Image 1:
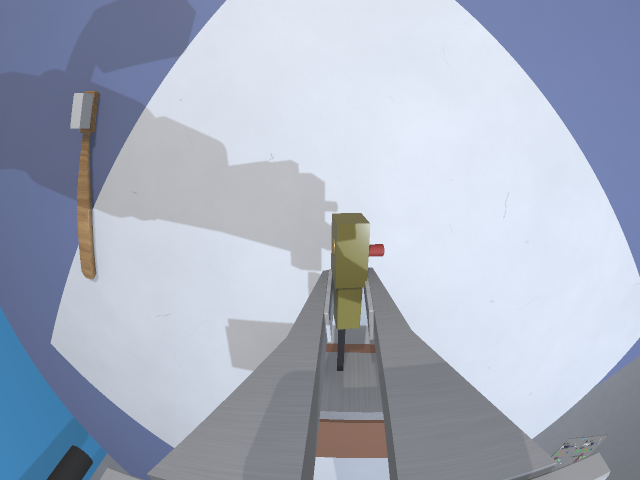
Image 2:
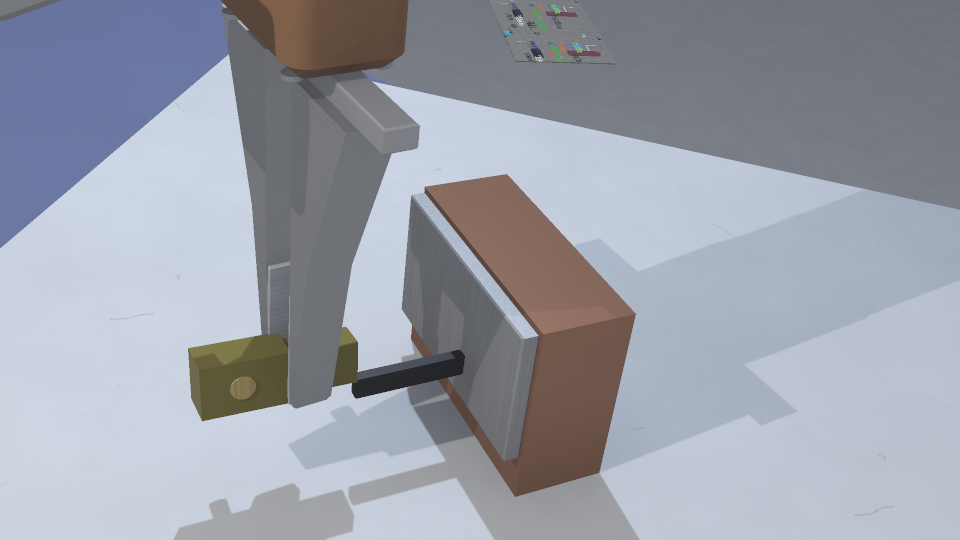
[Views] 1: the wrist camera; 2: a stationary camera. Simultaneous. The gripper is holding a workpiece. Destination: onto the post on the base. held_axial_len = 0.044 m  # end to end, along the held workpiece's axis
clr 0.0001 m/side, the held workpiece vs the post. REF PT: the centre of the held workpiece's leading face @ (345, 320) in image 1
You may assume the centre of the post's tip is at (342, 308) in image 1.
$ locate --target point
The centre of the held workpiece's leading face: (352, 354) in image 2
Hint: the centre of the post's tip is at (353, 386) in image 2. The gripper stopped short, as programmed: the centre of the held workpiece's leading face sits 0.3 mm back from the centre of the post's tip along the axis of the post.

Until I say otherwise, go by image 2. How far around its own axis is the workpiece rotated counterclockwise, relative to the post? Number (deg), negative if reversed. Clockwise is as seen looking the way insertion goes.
8
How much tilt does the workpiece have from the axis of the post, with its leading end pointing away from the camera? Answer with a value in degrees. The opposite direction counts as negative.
1
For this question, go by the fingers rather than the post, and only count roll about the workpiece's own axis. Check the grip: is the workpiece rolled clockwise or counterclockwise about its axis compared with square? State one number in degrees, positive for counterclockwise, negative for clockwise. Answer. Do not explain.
8
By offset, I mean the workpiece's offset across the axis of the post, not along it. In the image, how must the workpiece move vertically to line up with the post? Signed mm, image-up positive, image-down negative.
-8.8 mm
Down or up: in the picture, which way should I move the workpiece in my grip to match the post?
down
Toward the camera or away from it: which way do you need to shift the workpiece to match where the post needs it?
Away
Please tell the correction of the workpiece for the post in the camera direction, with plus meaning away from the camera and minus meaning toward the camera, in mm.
+6.1 mm
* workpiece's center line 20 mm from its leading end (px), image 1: (347, 277)
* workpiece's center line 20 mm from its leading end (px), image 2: (282, 367)
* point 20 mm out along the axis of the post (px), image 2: (285, 401)
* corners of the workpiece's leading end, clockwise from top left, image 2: (346, 325), (358, 341), (357, 382), (345, 366)
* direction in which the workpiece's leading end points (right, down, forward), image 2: [0.89, -0.15, 0.42]
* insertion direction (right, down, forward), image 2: [0.89, -0.17, 0.41]
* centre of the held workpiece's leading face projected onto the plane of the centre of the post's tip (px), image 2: (353, 354)
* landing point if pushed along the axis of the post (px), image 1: (345, 321)
